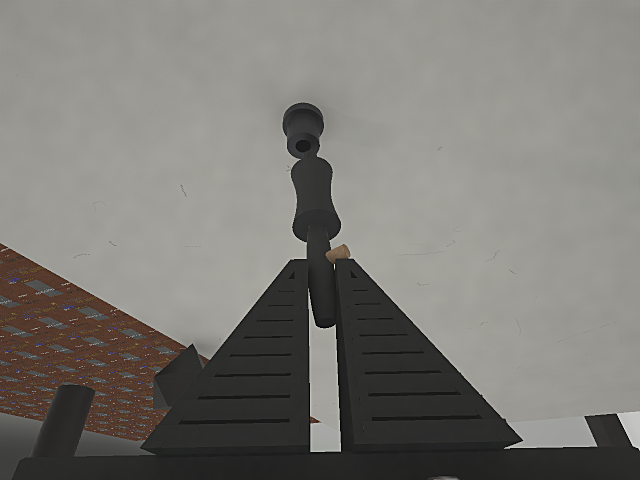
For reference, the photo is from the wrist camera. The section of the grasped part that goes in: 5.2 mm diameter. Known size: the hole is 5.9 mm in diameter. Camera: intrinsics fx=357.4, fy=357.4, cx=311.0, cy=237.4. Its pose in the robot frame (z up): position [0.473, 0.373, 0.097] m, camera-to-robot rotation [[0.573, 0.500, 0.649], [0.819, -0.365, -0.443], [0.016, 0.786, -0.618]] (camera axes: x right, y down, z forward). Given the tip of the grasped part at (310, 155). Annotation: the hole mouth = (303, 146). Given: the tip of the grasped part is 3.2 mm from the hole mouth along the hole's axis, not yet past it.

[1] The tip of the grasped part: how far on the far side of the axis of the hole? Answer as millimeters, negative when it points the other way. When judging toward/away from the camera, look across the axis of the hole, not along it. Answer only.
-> 1.9
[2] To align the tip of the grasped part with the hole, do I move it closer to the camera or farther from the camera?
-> Closer
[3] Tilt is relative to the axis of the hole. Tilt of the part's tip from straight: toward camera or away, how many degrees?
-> Away, 4.6°
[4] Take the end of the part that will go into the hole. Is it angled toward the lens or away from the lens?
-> Away from the lens
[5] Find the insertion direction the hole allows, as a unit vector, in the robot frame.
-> [0.00, 0.00, -1.00]
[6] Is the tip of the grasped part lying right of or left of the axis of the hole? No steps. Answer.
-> Right
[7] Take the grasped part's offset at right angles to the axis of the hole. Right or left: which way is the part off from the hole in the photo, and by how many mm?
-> Right, 2.5 mm
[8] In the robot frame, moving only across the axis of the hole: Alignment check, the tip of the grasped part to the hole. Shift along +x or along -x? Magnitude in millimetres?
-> -x, 3.0 mm
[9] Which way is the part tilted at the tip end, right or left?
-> Left
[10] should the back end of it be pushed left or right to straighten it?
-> left
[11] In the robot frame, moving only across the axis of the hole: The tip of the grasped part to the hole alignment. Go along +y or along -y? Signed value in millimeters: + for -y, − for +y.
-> 1.0
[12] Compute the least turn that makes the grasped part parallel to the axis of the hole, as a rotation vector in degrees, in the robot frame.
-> [5, 2, 0]
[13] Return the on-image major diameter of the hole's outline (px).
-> 16 px
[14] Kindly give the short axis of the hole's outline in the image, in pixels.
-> 13 px
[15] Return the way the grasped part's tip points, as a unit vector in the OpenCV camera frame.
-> [-0.06, -0.73, 0.68]
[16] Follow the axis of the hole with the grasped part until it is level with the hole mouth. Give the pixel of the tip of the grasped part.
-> (309, 150)
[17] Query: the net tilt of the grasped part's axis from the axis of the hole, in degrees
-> 5.2°
